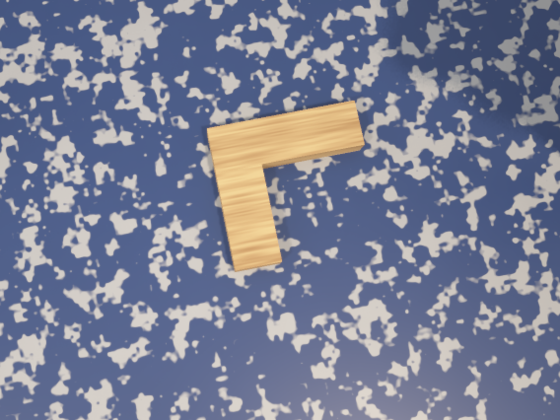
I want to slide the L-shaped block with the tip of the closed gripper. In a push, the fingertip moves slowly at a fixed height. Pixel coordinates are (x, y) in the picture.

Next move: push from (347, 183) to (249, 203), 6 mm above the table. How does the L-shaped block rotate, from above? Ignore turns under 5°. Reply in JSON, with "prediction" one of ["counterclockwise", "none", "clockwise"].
{"prediction": "clockwise"}
